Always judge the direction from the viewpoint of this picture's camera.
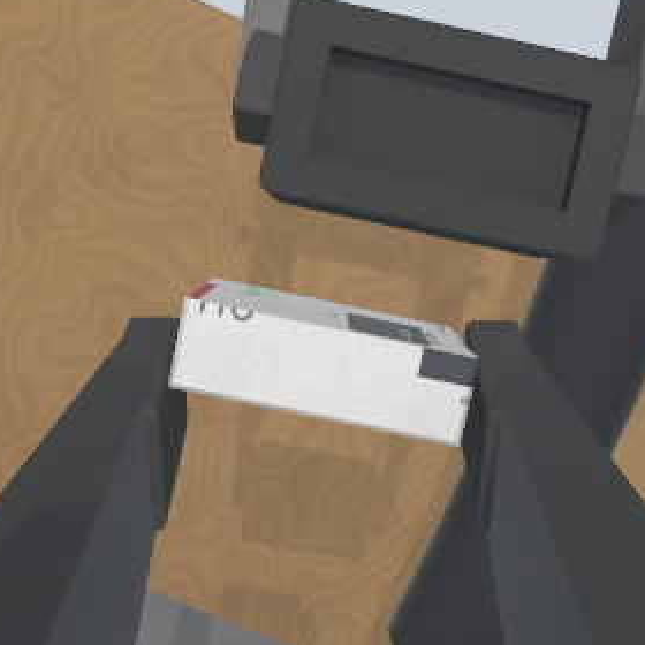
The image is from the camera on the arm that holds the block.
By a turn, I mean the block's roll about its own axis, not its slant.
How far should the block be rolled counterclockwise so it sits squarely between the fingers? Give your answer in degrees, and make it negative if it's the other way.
+11.3

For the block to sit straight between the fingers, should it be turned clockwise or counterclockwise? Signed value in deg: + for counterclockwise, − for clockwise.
+11.3
